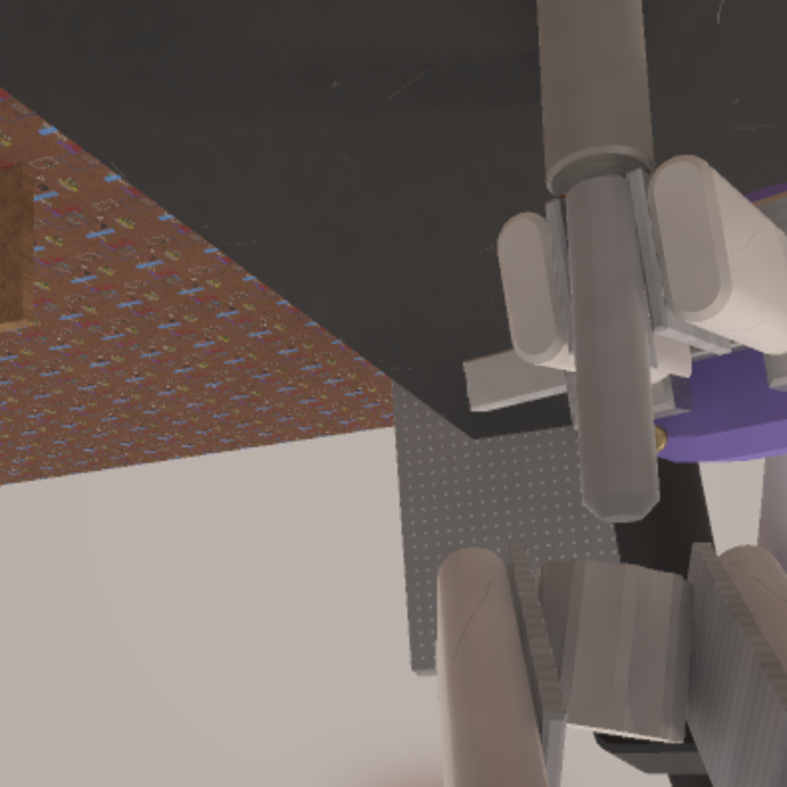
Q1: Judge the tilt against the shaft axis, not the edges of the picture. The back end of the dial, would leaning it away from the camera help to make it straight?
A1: Yes
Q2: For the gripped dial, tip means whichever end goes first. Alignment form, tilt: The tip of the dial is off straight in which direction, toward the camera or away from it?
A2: The tip is off straight by 3.0° away from the camera.
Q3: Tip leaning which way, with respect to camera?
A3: Away from the camera.
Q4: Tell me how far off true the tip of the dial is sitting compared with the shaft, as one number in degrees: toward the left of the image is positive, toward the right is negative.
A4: -9.1°
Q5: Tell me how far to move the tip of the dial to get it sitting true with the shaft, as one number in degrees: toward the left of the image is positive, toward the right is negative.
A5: 9.1°
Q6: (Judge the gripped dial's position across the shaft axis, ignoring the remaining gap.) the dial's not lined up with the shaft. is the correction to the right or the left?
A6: to the right
